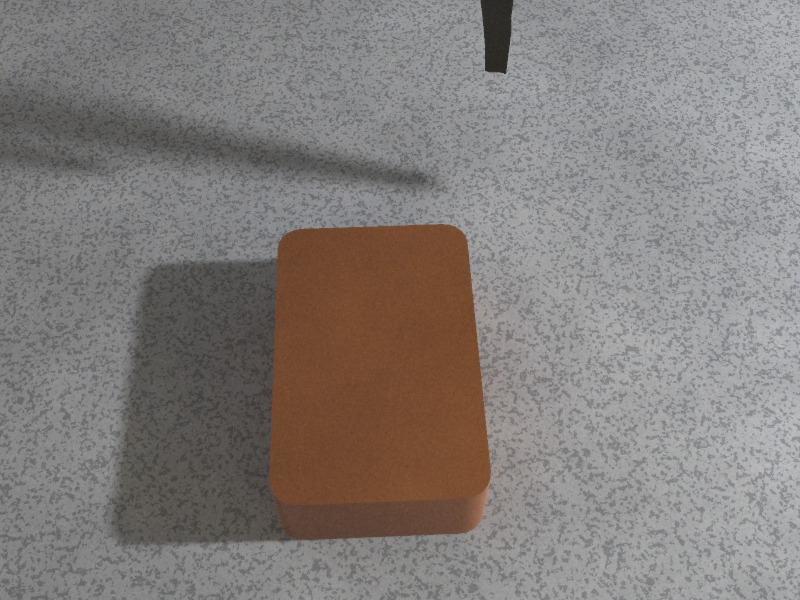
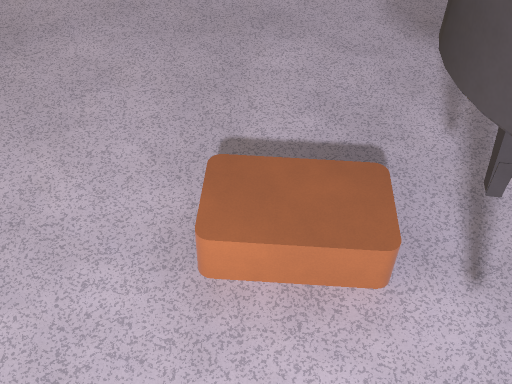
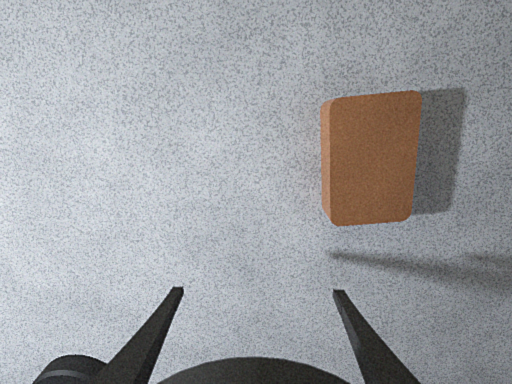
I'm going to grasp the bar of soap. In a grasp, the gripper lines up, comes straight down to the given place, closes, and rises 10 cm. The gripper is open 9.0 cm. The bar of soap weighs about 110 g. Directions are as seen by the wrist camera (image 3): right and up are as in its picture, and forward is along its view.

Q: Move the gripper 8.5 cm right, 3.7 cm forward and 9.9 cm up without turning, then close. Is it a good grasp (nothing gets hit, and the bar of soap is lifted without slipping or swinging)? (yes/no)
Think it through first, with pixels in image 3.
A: Open fingertips: [310, 139] and [430, 140]
Their height above the table: 0.6 cm
Way in: clear.
The fingers overlap it by 2.1 cm from their tips.
Width at the pads: 5.8 cm
Once gripped, the pads press on it head-on.
Weight: about 110 g
Center of mass: [365, 160], 1.4 cm horizontally from the middle of where it's gripped
The pads can hold that.
Answer: yes

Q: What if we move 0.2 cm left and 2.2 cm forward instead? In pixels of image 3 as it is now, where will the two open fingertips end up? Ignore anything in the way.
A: [189, 277] and [319, 279]

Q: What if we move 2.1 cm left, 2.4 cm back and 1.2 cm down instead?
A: [128, 332] and [304, 335]
